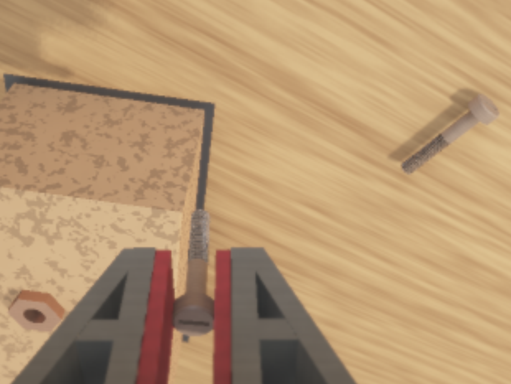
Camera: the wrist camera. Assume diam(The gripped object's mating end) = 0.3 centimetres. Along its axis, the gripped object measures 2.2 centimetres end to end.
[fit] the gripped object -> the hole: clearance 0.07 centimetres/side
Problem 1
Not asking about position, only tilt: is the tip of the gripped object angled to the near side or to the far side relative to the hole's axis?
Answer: Far side
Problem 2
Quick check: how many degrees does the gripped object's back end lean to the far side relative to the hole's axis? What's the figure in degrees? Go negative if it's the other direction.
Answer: -5
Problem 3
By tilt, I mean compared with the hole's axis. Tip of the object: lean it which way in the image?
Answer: Right
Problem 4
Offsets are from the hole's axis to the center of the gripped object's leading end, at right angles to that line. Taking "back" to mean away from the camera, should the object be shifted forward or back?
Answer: back
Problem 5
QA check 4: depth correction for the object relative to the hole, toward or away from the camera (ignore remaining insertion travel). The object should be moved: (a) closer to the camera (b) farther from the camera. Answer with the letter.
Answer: b
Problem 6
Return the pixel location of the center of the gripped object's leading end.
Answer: (200, 216)
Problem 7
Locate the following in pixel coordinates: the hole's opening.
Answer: (34, 316)
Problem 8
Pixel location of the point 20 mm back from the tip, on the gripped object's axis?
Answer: (194, 313)
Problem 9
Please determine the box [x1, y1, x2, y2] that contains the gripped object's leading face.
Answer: [191, 208, 210, 223]
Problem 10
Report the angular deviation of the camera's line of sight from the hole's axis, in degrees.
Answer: 56°
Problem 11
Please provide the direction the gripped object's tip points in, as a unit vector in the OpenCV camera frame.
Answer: [0.00, -0.58, 0.82]
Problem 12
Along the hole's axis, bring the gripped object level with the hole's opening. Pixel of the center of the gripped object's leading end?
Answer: (201, 210)
